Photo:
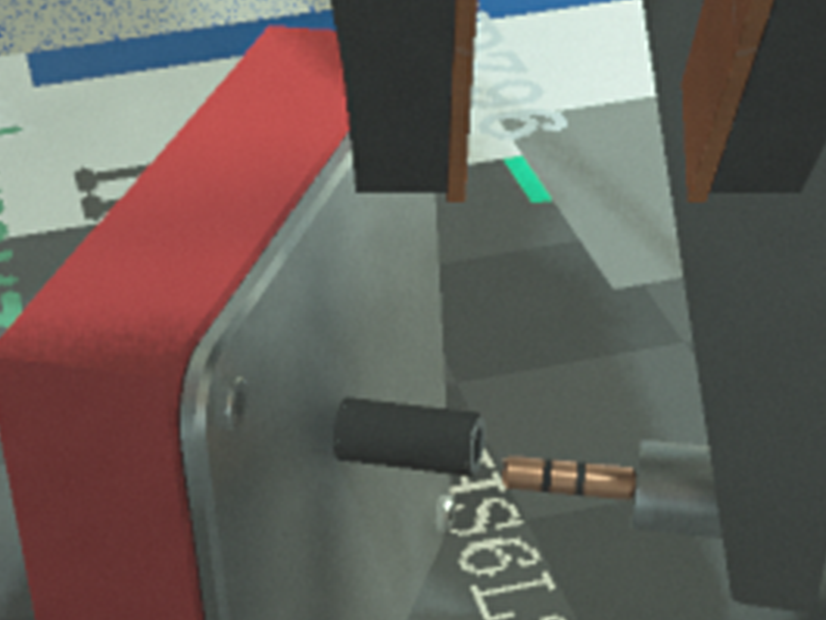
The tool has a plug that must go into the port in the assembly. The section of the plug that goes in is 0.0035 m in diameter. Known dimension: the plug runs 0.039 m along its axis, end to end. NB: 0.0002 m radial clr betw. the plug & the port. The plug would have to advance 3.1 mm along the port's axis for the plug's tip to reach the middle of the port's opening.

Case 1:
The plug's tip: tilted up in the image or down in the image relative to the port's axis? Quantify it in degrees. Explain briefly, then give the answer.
Tip at [502, 471]
20 mm back along its center line: [693, 490]
If it were straight, that would be at [691, 495]
The difference has a component of 5.1 px up in the image
At about 9.64 px/mm, that's 5.1 / 9.64 = 0.5 mm
Its tail end leans asin(0.5 / 20) = 1° that way, so its tip points down in the image
=> 1° down
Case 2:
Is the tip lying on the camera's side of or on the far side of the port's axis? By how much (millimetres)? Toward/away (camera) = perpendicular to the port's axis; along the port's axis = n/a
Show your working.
Tip at [502, 471], port at [477, 445]
Gap along the axis ≈ 3.1 mm
Pushed straight in, it lands at [474, 468]
Its miss has a component of 0.6 px towards the camera
Scale that way ≈ 2.17 px/mm
Offset = 0.6 / 2.17 = 0.3 mm
=> 0.3 mm to the camera's side
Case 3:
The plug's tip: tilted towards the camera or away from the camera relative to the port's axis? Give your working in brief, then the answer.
If it were straight, the plug would be seen about 78° from end-on
It's seen about 88° from end-on
Its tail end leans 88 - 78 = 10° away from the camera, so its tip points towards the camera
=> towards
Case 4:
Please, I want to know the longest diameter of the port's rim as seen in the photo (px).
37
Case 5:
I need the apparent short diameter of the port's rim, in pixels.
8
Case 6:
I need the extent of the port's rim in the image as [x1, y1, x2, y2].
[472, 426, 482, 463]
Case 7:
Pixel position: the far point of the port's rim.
[481, 445]
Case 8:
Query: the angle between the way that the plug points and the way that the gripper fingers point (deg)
95
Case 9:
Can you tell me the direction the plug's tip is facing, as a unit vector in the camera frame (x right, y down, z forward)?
[-0.99, -0.09, 0.09]
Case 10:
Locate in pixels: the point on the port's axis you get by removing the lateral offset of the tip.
[506, 448]
